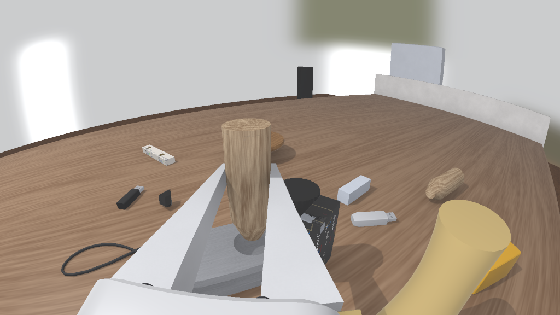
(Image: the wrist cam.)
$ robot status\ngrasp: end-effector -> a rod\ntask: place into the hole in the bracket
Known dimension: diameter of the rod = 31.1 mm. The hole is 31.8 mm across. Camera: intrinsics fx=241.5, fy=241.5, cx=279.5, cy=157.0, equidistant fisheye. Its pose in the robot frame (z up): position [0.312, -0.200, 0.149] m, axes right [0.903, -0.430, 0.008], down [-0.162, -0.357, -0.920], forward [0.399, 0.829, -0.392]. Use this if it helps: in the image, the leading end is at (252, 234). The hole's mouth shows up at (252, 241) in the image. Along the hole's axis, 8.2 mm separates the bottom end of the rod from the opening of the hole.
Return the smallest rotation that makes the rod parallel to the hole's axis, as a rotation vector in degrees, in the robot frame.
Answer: [0, 0, 0]
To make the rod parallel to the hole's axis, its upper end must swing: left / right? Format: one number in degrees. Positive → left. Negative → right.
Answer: 0
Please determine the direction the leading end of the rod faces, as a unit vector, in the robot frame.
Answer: [0.00, 0.00, -1.00]
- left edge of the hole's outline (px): (233, 242)
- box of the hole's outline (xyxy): [233, 229, 271, 255]
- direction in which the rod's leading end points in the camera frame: [-0.01, 0.92, 0.39]
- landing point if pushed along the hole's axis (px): (252, 241)
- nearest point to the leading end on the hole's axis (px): (252, 234)
